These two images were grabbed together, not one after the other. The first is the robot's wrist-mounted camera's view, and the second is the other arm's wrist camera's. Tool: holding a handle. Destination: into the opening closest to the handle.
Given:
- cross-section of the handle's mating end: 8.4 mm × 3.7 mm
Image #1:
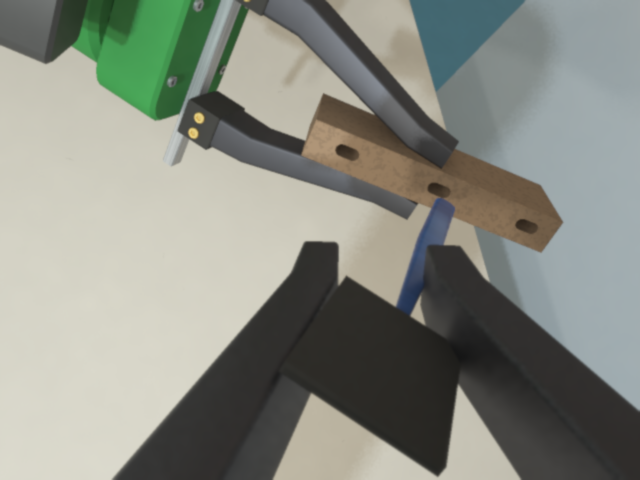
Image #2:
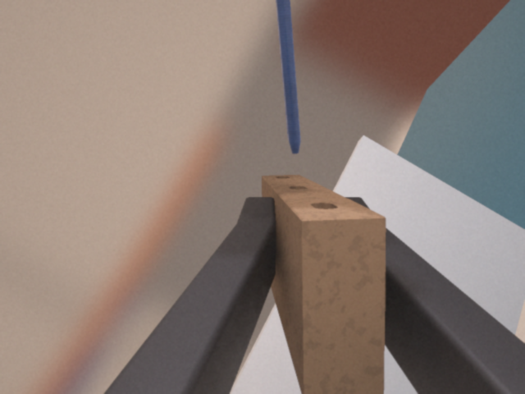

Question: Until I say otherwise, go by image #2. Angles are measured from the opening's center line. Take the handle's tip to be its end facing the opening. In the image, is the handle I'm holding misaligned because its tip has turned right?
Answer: Yes
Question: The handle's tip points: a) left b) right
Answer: b
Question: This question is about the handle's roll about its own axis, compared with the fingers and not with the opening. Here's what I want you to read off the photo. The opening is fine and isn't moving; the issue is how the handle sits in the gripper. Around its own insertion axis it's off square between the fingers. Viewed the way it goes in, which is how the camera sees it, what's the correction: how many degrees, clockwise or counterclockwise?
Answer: 27 degrees counterclockwise
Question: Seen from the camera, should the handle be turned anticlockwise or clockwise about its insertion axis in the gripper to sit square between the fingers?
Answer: Anticlockwise
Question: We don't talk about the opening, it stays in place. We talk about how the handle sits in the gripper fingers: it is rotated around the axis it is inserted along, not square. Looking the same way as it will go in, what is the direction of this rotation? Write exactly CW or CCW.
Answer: CW
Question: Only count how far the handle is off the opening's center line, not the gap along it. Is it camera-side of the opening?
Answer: No.
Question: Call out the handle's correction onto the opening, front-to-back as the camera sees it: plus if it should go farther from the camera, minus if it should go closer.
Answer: -1.3 mm
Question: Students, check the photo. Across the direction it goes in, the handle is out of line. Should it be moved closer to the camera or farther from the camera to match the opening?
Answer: Closer
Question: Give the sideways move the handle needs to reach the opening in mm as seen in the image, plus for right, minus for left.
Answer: +0.6 mm
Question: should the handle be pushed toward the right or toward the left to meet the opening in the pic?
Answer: toward the right
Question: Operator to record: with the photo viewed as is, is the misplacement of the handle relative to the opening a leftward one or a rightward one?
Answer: Leftward
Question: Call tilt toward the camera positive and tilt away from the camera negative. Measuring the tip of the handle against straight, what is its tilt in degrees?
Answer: -17°
